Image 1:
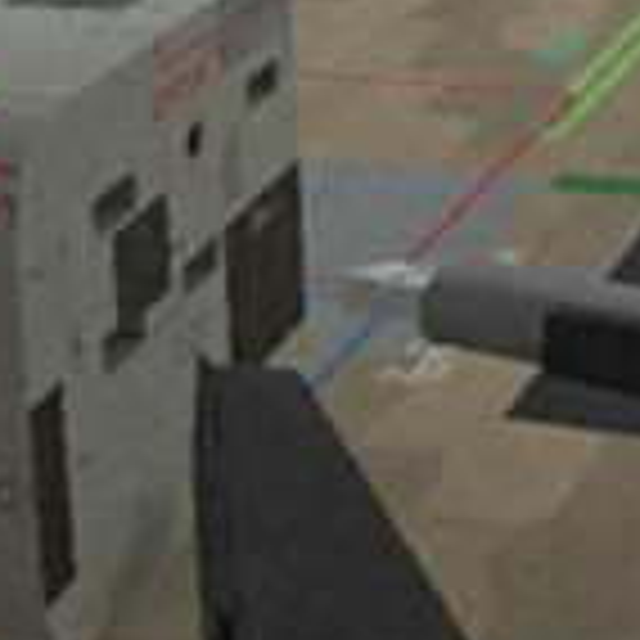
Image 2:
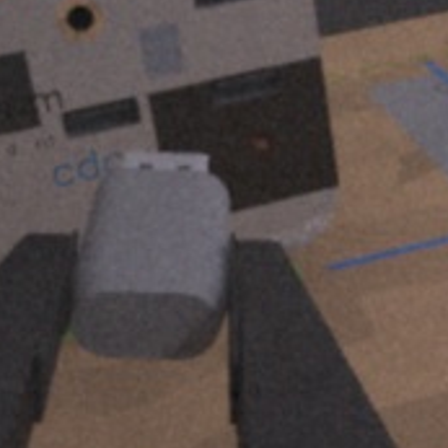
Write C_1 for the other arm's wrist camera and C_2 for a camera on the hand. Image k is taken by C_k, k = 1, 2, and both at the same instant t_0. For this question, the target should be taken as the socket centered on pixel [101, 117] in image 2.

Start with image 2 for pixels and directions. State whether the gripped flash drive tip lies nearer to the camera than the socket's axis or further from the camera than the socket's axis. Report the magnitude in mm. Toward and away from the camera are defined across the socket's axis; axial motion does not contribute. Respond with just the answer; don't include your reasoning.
Further, 4 mm
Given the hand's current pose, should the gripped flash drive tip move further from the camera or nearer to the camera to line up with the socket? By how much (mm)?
Nearer, 4 mm
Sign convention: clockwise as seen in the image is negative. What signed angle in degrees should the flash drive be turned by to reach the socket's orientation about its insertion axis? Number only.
12
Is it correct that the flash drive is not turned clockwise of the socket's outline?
No
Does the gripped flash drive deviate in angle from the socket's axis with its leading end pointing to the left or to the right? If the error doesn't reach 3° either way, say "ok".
Right
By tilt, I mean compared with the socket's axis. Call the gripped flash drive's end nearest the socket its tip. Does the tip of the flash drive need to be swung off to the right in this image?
No.
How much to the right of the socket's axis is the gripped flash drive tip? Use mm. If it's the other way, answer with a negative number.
6
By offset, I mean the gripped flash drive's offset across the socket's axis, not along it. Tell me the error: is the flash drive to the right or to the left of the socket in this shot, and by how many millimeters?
To the right, 6 millimeters
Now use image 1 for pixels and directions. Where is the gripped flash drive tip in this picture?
(366, 284)
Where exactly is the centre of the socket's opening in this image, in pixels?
(201, 266)
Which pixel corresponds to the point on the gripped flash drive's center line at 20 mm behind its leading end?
(510, 311)
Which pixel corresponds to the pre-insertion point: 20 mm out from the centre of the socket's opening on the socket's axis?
(353, 280)
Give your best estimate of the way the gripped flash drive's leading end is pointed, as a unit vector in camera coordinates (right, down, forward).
[-0.87, -0.12, 0.48]
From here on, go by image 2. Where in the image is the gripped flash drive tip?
(166, 166)
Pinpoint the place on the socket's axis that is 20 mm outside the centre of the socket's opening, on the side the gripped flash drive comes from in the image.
(116, 158)
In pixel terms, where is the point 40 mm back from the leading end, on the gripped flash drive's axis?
(149, 297)
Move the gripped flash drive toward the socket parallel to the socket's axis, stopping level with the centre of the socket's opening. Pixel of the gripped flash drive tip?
(147, 127)
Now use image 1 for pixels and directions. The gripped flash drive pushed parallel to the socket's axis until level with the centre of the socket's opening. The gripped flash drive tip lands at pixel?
(221, 271)
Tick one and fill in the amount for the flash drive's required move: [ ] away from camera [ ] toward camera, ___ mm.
Toward camera, 7 mm
